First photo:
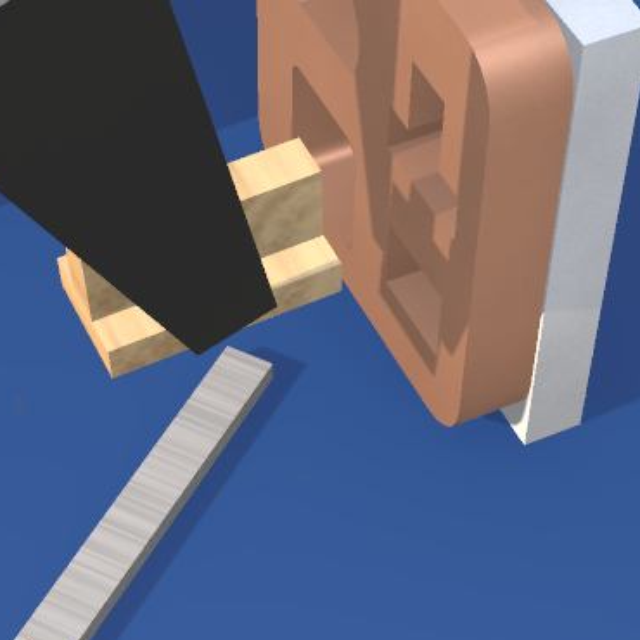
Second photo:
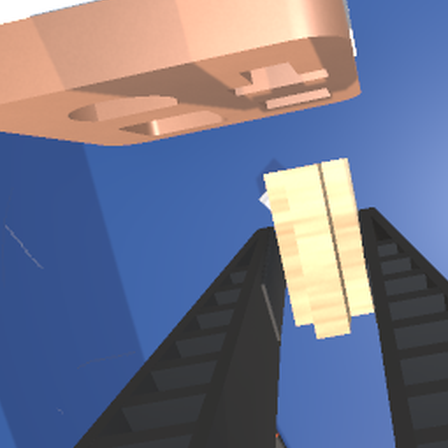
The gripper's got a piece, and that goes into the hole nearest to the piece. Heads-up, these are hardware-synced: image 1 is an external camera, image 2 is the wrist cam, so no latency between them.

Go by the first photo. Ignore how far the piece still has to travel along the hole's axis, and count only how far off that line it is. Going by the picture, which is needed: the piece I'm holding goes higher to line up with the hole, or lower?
higher
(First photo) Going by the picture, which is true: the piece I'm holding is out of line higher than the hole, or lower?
lower
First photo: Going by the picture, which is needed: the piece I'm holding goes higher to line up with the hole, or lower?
higher
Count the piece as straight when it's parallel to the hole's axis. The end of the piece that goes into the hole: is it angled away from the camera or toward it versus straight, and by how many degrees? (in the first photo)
Toward the camera, 2°
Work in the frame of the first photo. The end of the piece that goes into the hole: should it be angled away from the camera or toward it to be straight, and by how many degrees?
Away from the camera, 2°
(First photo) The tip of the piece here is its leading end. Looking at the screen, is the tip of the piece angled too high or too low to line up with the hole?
Too high
